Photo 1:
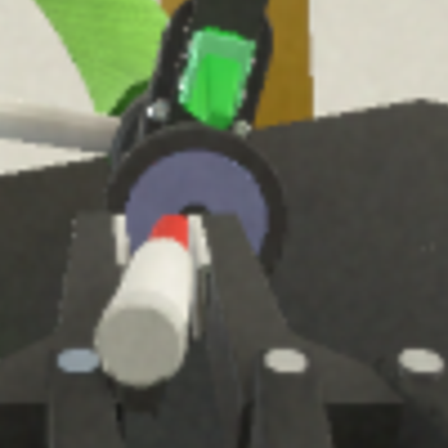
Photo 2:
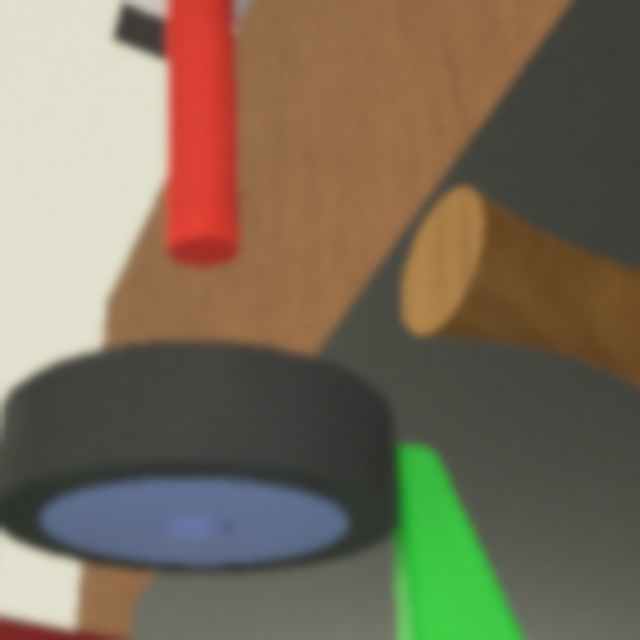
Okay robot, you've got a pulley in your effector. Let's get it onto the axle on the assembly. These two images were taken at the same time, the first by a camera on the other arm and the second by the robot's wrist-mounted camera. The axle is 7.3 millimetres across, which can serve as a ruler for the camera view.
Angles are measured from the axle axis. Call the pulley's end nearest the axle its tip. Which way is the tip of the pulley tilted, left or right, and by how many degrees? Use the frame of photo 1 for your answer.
Right, 4 degrees

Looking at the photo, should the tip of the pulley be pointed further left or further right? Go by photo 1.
It should be pointed further left.

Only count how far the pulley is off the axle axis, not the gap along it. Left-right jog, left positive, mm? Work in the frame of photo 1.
4 mm

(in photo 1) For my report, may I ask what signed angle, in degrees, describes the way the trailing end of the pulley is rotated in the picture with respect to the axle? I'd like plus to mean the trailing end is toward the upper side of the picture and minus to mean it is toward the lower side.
+2°

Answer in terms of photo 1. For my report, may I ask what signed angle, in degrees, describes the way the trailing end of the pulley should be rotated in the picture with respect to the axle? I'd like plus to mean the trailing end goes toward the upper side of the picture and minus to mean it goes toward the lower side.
-2°

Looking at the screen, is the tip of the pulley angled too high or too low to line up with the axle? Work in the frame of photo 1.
Too low
